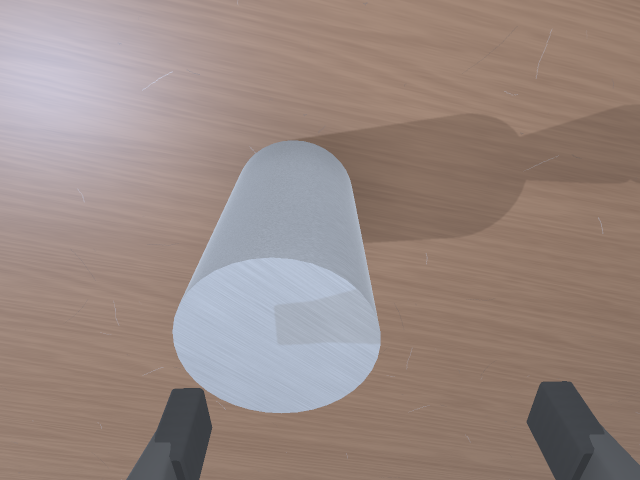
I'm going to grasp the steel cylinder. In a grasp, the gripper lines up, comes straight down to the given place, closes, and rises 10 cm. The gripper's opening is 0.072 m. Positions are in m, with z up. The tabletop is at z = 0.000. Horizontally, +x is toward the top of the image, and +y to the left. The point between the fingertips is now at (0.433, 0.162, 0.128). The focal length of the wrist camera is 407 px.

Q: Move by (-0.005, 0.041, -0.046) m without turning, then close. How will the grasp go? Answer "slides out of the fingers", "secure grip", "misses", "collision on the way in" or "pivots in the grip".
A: collision on the way in
